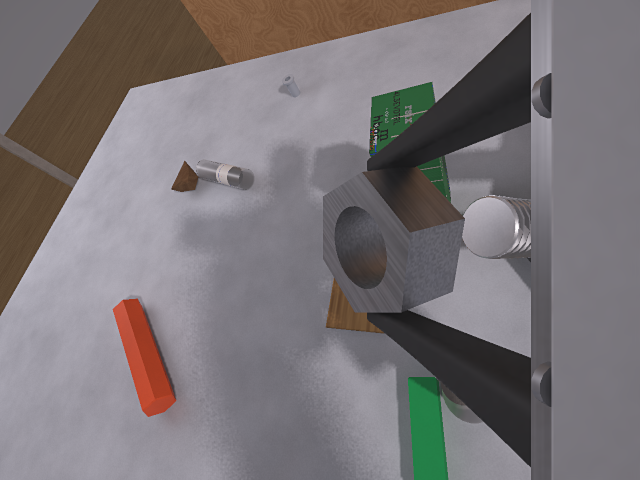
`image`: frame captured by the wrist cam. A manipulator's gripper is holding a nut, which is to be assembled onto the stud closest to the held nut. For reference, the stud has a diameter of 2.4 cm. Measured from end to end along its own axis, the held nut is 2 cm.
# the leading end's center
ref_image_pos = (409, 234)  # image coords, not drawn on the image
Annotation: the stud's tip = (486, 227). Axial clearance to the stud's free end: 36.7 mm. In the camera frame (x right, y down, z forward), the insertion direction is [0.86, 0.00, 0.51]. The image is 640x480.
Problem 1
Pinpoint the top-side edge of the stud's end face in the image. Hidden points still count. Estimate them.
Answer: (487, 197)

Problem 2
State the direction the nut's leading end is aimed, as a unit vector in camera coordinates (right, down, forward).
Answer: [0.85, -0.20, 0.49]

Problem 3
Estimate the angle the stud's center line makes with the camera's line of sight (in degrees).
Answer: 34 degrees

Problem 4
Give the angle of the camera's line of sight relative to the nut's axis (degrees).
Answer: 47 degrees

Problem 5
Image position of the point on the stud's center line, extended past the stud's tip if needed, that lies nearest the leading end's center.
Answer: (414, 225)

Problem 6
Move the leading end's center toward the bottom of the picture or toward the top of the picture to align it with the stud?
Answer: Up

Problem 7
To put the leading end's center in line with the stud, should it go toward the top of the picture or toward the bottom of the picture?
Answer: Up

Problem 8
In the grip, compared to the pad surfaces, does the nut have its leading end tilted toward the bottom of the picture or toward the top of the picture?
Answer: Up

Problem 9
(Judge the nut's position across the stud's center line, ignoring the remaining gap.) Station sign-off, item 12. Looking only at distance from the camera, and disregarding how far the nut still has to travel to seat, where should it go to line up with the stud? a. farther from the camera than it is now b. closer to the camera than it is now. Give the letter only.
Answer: b

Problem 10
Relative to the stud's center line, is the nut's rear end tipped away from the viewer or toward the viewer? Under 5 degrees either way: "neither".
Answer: neither
